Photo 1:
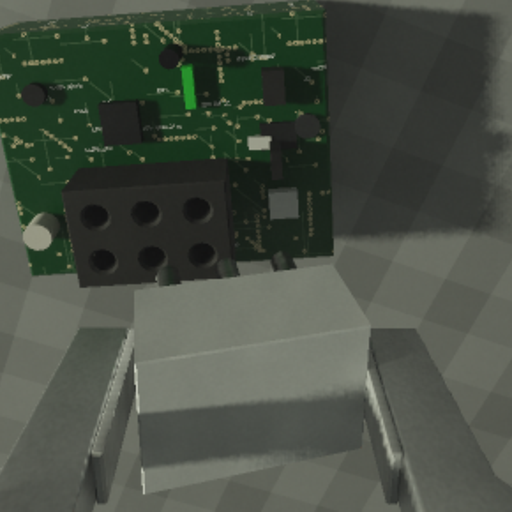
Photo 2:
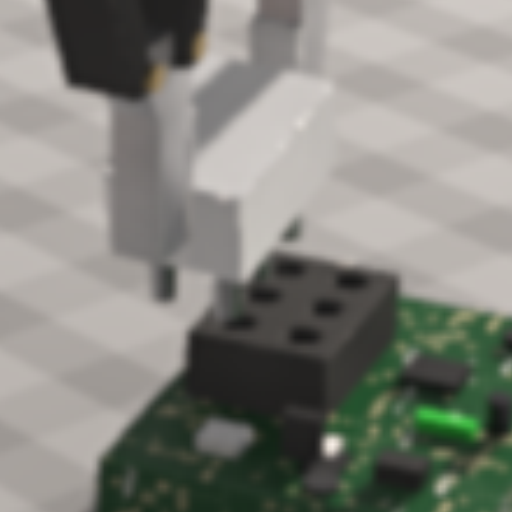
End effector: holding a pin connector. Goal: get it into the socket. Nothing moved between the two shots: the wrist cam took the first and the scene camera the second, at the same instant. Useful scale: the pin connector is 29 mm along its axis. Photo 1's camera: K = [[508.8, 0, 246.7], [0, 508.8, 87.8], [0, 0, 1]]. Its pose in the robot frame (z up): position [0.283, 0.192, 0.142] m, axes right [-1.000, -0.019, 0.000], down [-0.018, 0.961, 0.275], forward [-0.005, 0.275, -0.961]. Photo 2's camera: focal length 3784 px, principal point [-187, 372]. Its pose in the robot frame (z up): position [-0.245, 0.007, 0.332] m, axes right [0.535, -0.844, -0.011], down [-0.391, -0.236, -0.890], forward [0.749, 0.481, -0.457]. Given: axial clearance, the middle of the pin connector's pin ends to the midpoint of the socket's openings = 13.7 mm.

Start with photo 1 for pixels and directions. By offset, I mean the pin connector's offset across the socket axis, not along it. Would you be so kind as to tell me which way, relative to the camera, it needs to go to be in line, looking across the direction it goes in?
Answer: Toward the camera

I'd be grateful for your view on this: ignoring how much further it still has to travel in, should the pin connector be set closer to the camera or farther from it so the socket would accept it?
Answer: closer

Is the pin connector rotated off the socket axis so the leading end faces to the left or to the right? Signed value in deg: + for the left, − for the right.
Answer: 11.7

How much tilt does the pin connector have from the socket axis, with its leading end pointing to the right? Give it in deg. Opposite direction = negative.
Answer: -11.7

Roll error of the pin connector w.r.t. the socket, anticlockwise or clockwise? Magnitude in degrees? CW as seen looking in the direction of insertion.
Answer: Clockwise, 4.5°
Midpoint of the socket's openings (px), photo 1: [149, 236]
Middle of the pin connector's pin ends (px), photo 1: [226, 292]
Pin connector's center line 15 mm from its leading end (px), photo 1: [240, 344]
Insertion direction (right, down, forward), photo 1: [0.00, -0.28, 0.96]
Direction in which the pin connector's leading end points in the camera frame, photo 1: [-0.21, -0.25, 0.94]
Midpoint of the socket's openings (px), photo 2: [294, 301]
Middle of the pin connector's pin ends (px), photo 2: [226, 264]
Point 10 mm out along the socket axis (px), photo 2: [297, 250]
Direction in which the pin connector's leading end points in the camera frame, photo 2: [0.11, 0.78, 0.61]
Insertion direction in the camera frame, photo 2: [0.01, 0.89, 0.46]
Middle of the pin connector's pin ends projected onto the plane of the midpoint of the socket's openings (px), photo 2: [223, 335]
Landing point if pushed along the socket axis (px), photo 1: [228, 254]
